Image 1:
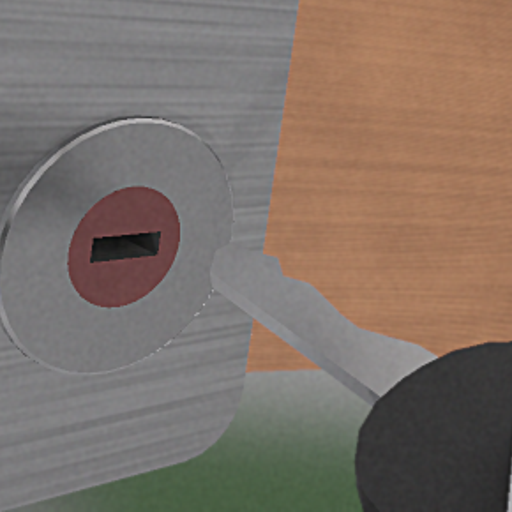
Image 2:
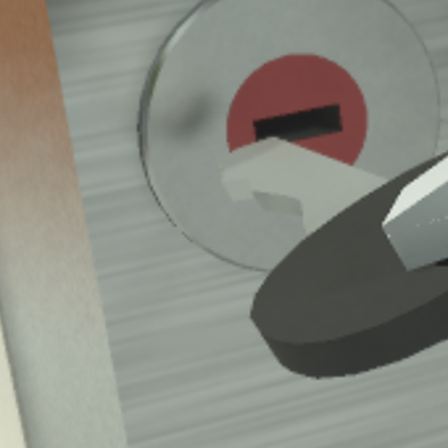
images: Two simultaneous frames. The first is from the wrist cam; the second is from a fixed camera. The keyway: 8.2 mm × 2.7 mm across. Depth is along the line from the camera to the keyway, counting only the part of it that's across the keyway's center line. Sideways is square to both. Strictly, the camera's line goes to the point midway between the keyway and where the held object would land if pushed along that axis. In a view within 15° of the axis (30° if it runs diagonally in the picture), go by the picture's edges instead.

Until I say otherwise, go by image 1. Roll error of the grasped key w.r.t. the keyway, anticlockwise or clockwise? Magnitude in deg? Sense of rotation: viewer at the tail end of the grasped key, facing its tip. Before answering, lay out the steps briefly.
Across its tip, its midline runs from (216,257) to (233,249)
Matched to the keyway, that would run from (216,254) to (233,252)
So it's rolled about 21° anticlockwise
Answer: Anticlockwise, 21°

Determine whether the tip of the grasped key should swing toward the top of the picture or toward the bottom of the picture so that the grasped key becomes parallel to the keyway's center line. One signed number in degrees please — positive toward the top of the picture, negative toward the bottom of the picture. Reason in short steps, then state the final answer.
Tip at (225,253)
30 mm back along its center line: (401,377)
If it were straight, that would be at (409,338)
The difference has a component of 38.9 px toward the bottom of the picture
At about 11.12 px/mm, that's 38.9 / 11.12 = 3.5 mm
Its tail end leans asin(3.5 / 30) = 7° that way, so its tip points toward the top of the picture
Answer: -7

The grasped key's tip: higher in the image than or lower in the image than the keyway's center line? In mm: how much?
Higher, 3.8 mm

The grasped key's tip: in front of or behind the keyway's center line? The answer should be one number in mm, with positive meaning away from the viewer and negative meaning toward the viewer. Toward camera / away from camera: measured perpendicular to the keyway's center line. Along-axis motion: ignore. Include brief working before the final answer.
Image 1: tip at (225,253), keyway at (126,246)
Image 2: tip at (232,164), keyway at (298,125)
Let g be the gap along the axis, d the offset away from image 1's camera, and s the offset downward in image 1
s ≈ -3.8 mm
In image 1 it looks 9.7 mm out along the axis: 0.58 g + 0.81 d + 0.02 s = 9.7
In image 2 it looks -2.7 mm out along the axis: 0.42 g - 0.86 d - 0.29 s = -2.7
Solving: g = 6.4 mm, d = 7.5 mm
Answer: 7.5
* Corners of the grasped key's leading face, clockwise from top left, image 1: (215,250), (232,241), (234,256), (217,265)
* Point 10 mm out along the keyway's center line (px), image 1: (177,272)
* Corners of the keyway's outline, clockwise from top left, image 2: (252,120), (338,102), (342,131), (256,149)
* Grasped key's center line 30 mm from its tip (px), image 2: (354,217)
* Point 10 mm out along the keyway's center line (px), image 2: (338,153)
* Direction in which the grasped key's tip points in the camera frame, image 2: [-0.52, -0.21, 0.83]
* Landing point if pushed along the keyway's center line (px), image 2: (208,146)
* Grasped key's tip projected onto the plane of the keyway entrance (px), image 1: (192,238)

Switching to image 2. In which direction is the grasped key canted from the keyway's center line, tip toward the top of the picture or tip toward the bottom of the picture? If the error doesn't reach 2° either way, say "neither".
Down

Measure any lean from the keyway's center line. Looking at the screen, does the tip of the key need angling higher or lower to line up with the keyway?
Higher
